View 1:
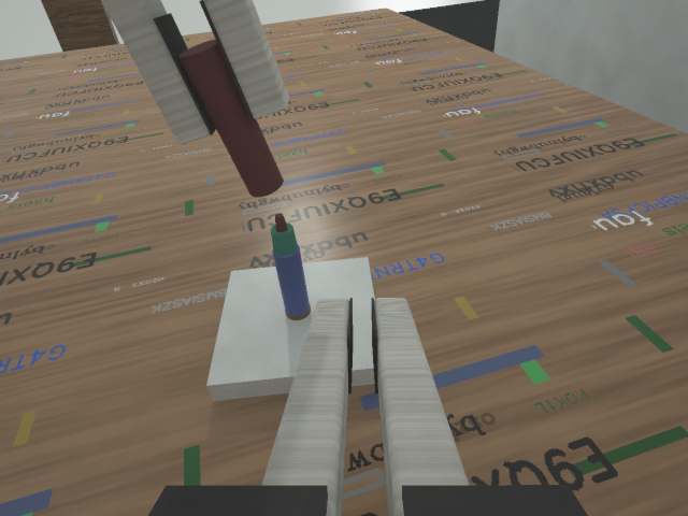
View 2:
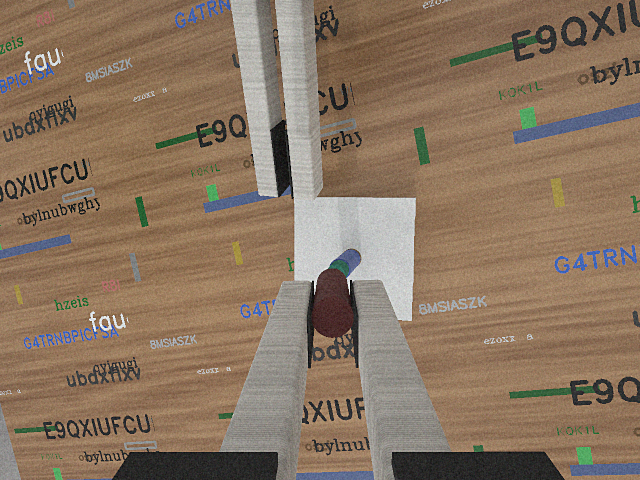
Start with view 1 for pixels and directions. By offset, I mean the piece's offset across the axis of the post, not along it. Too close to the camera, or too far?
Too far.
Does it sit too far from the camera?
Yes.
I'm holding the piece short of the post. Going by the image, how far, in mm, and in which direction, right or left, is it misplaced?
2 mm, left
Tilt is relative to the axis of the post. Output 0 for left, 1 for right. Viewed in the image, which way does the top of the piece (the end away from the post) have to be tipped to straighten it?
1
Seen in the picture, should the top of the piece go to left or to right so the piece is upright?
right
